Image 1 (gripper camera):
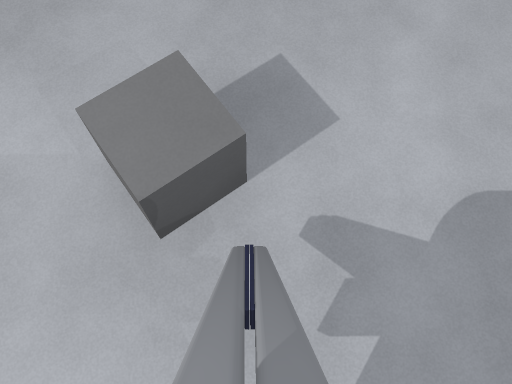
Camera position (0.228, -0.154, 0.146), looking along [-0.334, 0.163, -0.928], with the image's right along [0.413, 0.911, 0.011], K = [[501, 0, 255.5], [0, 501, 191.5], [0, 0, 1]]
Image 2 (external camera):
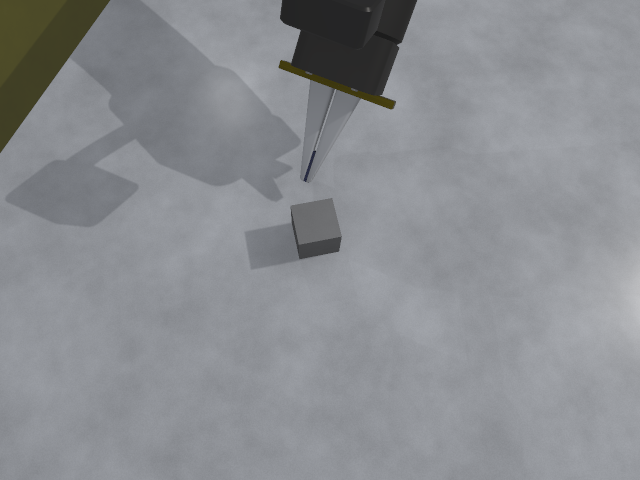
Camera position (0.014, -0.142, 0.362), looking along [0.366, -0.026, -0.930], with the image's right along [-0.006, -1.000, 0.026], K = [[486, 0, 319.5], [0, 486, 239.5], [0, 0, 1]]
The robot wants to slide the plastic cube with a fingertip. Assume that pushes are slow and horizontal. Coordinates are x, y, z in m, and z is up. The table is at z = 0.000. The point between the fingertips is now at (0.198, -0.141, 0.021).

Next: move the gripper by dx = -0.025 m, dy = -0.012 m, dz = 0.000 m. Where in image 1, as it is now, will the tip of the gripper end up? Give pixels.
(170, 188)

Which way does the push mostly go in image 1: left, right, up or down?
left

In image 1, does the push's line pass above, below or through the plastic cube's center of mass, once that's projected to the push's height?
Below it

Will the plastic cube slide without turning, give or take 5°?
No.

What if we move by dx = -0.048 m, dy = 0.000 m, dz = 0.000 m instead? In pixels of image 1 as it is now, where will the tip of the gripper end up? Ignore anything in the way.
(181, 105)

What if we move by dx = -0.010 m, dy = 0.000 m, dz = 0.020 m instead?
(231, 192)

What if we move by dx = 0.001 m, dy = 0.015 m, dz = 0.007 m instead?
(304, 226)

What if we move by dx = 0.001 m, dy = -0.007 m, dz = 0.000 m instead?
(227, 267)
